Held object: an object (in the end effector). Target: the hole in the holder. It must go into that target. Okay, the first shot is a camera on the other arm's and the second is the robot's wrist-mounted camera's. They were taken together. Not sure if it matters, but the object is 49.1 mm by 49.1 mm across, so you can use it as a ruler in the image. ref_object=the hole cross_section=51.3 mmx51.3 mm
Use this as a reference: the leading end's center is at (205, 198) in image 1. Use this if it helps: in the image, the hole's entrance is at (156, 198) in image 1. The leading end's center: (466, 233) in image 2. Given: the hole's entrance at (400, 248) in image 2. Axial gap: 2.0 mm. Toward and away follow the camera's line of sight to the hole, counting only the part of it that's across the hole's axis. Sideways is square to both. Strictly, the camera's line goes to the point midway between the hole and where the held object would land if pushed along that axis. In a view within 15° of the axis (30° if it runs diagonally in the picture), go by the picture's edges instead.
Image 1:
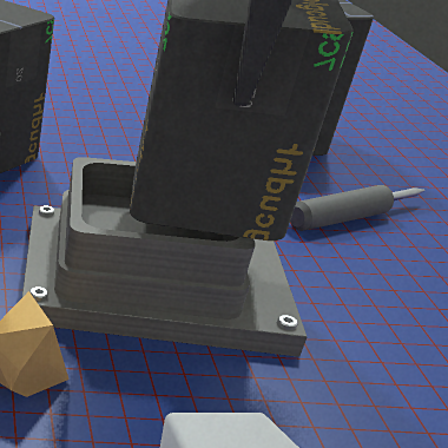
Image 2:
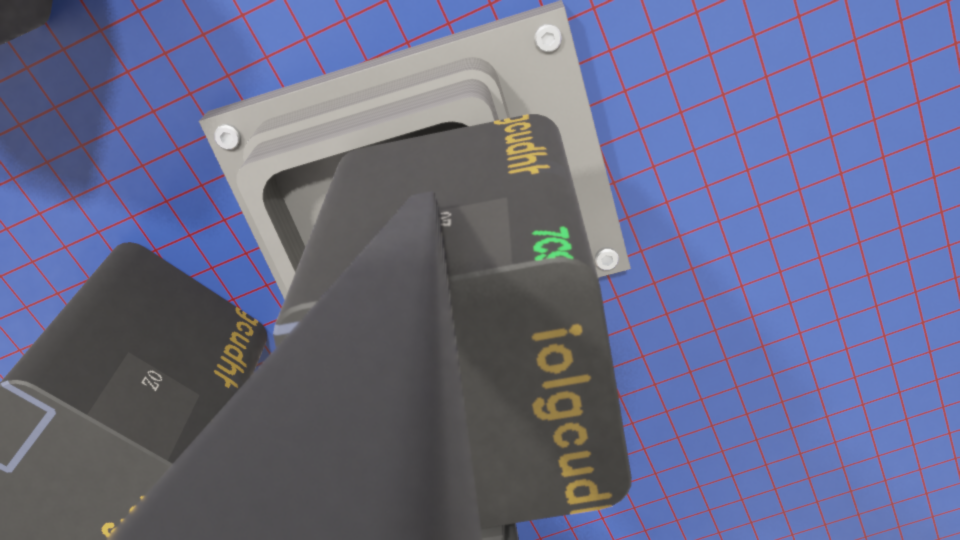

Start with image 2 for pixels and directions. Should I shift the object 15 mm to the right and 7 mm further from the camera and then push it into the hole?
No. That move goes the wrong way. Twist the object 5 degrees anticlockwise, as seen from its tail end. Shift the object 15 mm to the left and 7 mm further from the camera. Then slide it straight in.
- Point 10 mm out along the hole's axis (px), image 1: (162, 172)
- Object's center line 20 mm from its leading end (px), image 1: (218, 144)
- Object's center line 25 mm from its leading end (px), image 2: (465, 288)
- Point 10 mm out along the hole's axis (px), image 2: (396, 268)
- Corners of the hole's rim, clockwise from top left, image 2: (251, 179), (473, 113), (537, 311), (337, 364)
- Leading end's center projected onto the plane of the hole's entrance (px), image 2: (466, 229)
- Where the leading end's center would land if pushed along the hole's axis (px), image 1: (203, 203)
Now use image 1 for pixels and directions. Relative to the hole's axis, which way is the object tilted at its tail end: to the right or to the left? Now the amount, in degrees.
0 degrees
